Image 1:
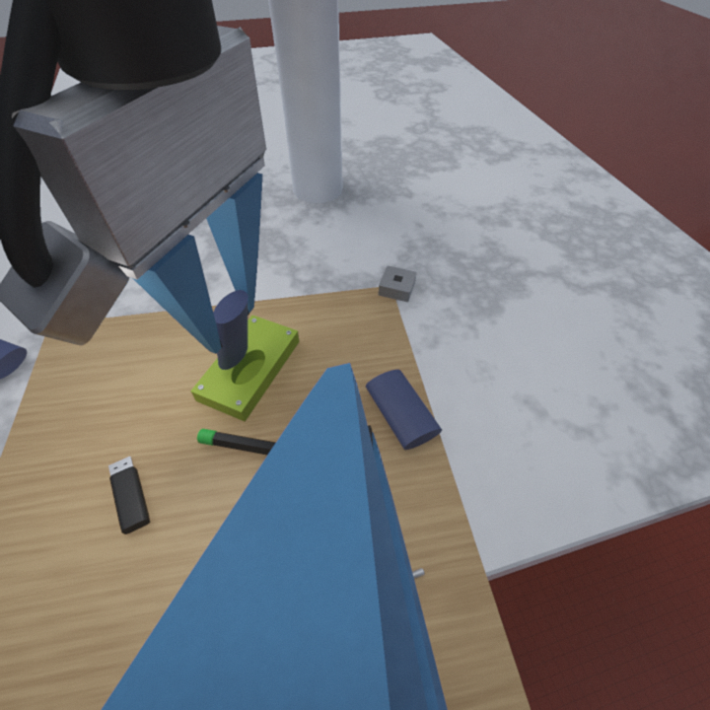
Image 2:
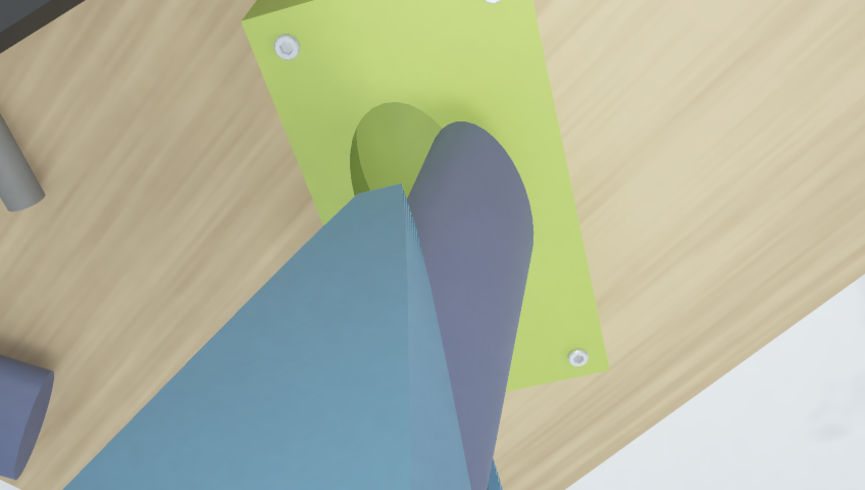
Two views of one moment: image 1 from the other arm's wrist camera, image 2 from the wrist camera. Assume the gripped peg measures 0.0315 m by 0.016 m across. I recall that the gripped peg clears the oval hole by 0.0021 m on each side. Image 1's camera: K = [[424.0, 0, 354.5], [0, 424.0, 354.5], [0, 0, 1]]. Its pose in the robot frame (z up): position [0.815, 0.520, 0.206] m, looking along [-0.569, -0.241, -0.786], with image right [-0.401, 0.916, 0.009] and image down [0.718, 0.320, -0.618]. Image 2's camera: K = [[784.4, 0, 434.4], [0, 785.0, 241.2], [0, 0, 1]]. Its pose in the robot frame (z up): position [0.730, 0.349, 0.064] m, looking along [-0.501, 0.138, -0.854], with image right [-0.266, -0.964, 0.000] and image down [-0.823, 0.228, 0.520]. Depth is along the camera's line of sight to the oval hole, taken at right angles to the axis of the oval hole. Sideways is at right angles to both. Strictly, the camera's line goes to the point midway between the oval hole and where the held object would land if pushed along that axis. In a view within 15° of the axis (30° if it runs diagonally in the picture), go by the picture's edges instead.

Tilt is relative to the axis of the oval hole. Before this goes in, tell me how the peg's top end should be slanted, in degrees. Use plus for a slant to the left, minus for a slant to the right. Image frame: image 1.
+9°
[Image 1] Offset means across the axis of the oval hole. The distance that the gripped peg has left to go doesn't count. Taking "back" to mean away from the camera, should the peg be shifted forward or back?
forward
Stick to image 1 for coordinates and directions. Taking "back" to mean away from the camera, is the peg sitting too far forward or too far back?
too far back
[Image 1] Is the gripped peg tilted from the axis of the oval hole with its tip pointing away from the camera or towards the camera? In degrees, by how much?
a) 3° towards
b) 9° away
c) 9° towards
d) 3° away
b
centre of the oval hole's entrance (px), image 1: (248, 366)
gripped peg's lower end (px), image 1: (233, 353)
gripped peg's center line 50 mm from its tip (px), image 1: (231, 313)
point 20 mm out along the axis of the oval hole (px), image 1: (243, 350)
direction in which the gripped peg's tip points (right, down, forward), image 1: [-0.21, 0.53, 0.82]
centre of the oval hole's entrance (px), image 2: (414, 197)
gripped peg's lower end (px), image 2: (481, 209)
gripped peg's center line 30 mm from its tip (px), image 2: (443, 330)
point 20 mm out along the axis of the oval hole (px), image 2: (411, 259)
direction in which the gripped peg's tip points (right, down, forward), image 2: [0.21, -0.56, 0.80]
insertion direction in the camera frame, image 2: [0.00, -0.52, 0.85]
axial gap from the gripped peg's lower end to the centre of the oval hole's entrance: 9.5 mm
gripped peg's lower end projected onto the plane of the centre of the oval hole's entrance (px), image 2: (478, 182)
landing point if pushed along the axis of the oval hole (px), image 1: (236, 361)
